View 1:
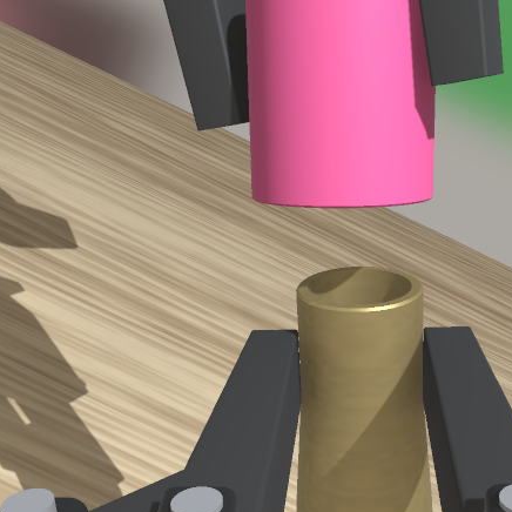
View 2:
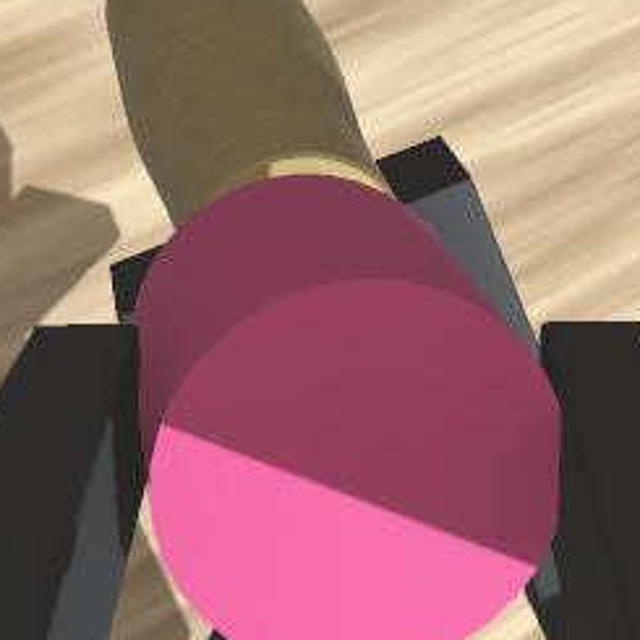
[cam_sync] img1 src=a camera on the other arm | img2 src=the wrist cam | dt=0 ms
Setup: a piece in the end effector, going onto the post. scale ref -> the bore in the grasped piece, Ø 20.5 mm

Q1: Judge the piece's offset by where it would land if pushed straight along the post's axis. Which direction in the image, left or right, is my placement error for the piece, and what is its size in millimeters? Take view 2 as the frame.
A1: Left, 2.1 mm
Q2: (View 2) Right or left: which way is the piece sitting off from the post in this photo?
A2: left
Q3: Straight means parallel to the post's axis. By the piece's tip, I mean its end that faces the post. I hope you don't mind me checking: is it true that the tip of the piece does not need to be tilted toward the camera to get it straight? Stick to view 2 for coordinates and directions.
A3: No
